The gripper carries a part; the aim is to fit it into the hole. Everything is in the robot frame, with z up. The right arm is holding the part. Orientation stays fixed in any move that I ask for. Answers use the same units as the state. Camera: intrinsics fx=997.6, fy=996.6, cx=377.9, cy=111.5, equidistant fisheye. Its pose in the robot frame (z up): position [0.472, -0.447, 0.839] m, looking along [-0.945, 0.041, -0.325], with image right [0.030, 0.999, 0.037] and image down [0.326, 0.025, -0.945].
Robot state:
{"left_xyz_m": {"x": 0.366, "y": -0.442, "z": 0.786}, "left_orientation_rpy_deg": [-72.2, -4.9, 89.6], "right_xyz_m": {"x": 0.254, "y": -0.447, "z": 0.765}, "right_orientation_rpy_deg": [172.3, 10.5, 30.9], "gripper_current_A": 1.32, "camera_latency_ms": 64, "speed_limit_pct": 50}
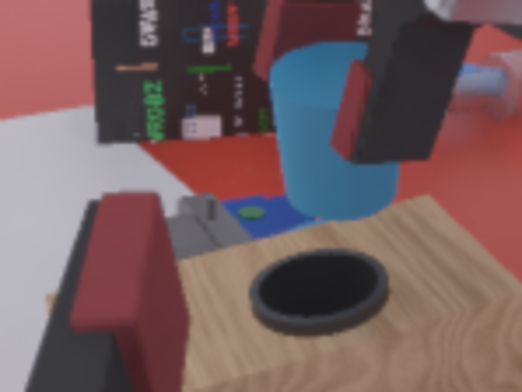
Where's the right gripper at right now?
{"x": 0.254, "y": -0.447, "z": 0.765}
